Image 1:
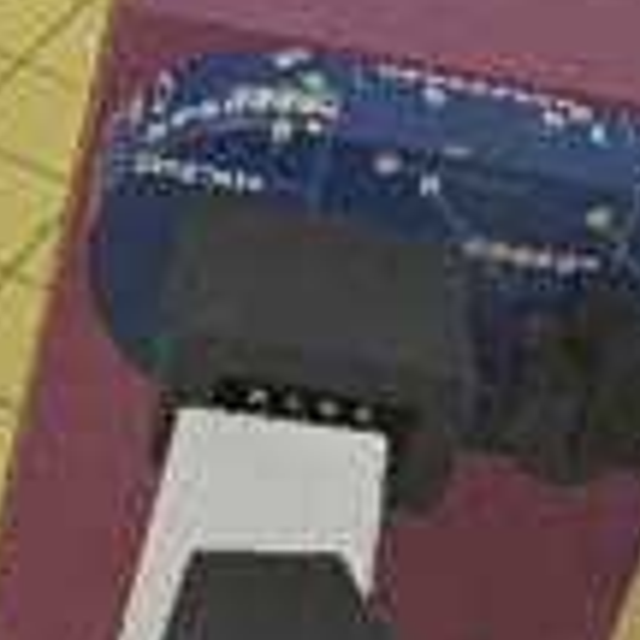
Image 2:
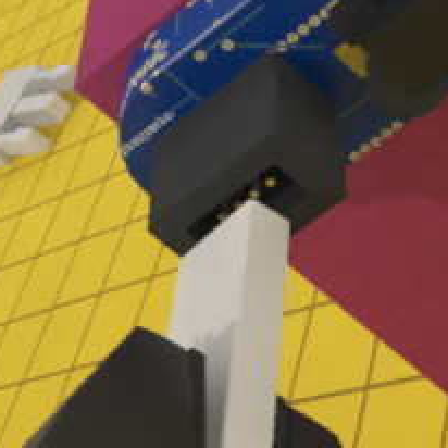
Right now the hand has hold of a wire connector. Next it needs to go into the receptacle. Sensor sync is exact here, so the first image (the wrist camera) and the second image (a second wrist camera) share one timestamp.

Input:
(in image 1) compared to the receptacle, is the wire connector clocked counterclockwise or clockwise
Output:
counterclockwise

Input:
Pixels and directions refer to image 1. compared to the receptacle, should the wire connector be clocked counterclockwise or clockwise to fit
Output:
clockwise

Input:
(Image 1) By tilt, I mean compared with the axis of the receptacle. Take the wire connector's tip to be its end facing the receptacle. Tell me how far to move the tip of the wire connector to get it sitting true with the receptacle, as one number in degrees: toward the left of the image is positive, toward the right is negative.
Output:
7.6°

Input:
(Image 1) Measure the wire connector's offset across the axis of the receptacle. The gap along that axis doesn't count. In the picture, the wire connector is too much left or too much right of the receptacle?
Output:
Too much left
